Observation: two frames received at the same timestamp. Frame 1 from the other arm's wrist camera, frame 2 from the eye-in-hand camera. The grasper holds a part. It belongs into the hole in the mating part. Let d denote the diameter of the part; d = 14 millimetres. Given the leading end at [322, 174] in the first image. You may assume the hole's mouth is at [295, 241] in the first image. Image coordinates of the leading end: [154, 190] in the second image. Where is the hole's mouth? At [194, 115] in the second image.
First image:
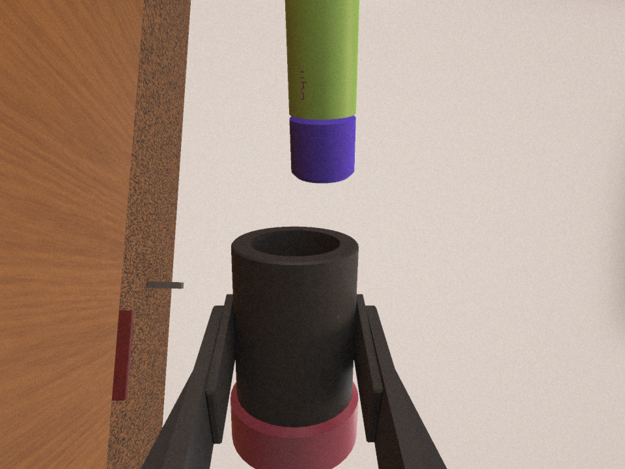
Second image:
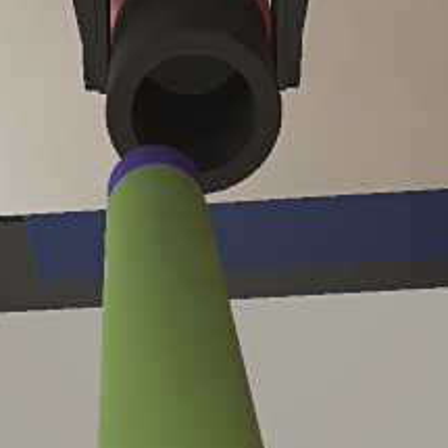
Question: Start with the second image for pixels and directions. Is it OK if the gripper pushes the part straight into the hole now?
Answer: No. Tilt the part's rear end 10.2° away from the viewer, pivoting on its leading end. Move the part 6.1 mm to the right and 6.4 mm toward the viewer. Then slide it straight in.
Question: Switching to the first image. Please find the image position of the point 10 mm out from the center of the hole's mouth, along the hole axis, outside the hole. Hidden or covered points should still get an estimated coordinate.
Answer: [295, 196]
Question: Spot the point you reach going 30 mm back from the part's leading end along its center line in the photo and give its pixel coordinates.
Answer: [322, 24]
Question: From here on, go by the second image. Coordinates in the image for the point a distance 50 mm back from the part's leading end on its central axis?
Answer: [165, 298]
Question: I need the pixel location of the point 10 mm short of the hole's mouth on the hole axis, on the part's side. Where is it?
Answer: [195, 139]
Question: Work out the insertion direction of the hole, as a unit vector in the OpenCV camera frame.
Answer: [-0.03, -0.45, 0.89]
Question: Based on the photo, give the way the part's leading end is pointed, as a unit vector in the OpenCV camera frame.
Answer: [-0.06, -0.28, 0.96]
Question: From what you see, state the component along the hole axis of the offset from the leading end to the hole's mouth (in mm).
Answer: 13.8 mm
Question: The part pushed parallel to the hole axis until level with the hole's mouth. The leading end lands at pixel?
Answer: [155, 153]
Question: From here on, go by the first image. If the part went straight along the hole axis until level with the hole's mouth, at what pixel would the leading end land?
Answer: [321, 234]
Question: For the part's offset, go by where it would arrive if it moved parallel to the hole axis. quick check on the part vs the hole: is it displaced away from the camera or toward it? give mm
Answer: away from the camera, 6.5 mm
